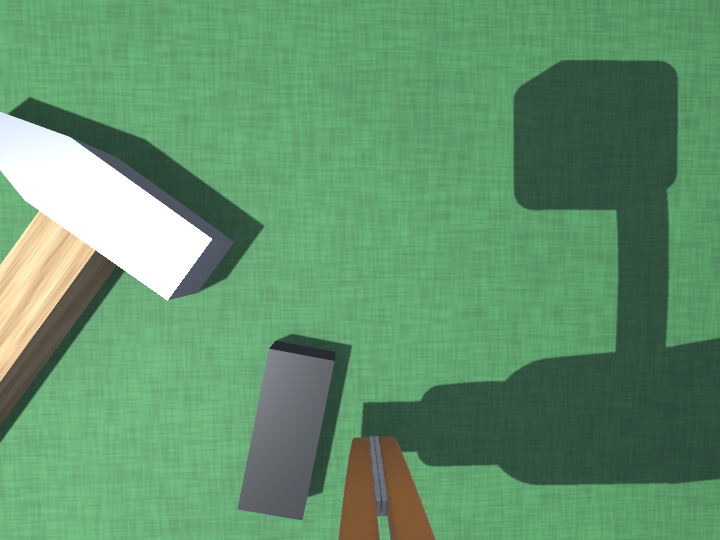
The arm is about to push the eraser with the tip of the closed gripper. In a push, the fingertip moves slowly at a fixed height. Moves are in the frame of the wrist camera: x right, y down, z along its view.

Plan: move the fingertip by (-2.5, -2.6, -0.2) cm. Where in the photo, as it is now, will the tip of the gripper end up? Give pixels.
(304, 371)

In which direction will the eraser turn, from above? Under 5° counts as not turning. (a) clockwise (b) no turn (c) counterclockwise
c

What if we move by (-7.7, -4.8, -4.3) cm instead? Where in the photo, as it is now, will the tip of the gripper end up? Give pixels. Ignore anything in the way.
(70, 328)
